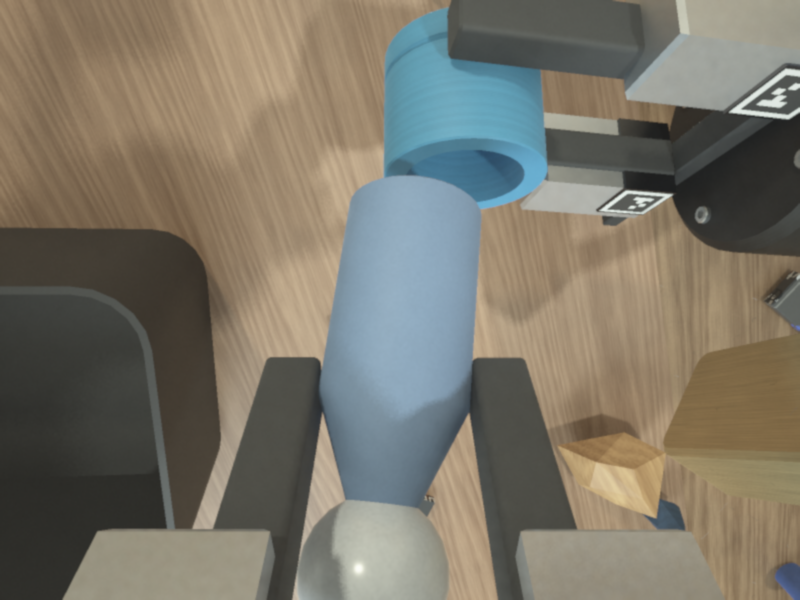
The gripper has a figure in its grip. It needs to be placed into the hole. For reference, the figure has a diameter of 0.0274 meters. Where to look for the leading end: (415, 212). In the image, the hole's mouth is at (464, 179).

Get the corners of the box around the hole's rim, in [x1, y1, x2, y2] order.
[405, 149, 524, 203]
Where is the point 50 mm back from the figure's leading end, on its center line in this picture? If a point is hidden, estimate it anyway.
(386, 460)
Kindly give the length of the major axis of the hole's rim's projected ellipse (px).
119 px
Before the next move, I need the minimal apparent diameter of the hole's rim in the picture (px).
53 px
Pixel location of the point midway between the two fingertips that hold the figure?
(396, 380)
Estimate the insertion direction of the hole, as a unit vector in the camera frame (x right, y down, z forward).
[0.00, -0.97, 0.24]
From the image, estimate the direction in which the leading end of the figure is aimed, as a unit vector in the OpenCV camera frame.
[0.11, -0.92, 0.38]
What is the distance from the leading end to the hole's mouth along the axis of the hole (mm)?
13.5 mm
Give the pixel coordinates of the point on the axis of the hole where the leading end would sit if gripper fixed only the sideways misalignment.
(465, 233)
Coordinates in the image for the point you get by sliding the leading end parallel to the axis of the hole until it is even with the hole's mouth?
(415, 153)
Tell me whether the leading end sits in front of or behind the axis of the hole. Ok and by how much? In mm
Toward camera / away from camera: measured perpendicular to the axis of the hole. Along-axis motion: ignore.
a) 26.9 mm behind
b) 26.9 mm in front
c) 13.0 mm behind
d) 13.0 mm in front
d
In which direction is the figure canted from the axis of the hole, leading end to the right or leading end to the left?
Right
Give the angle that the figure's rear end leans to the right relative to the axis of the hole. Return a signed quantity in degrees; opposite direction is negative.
-5
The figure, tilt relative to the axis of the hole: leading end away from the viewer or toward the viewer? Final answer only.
Away
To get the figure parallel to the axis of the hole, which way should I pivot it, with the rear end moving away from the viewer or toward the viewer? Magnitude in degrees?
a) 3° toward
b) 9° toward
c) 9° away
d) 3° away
c
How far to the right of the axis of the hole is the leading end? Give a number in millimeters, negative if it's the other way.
-10.9
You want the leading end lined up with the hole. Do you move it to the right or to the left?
Right
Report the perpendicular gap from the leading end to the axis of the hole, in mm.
16.9 mm
